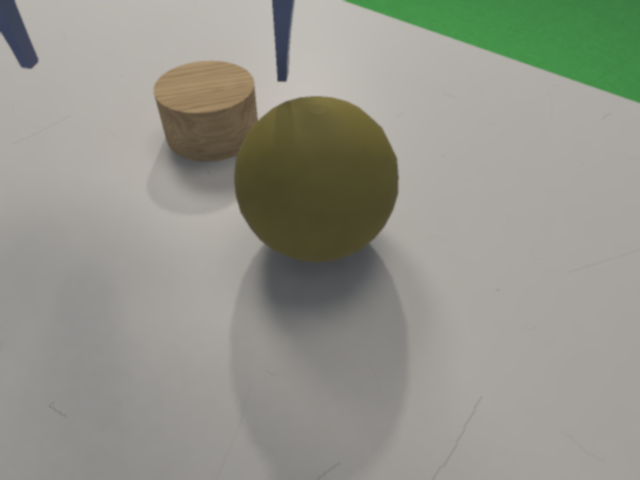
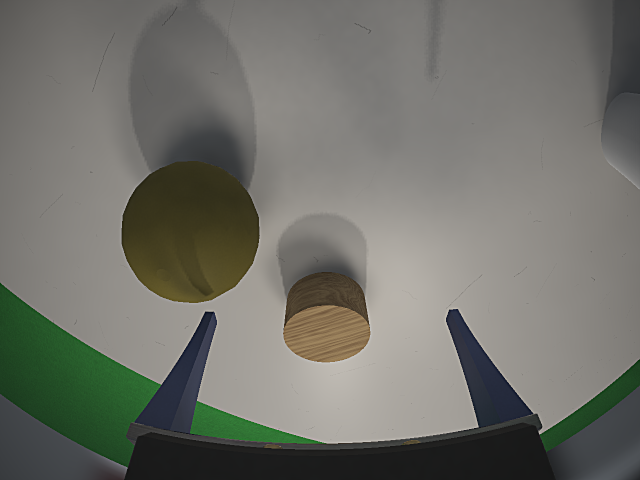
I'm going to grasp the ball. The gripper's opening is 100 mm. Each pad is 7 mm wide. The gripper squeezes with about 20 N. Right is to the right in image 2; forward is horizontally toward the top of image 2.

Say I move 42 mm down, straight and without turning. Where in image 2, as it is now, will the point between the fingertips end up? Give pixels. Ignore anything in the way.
(330, 260)

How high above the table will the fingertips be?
25 mm

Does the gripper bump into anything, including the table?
Yes.
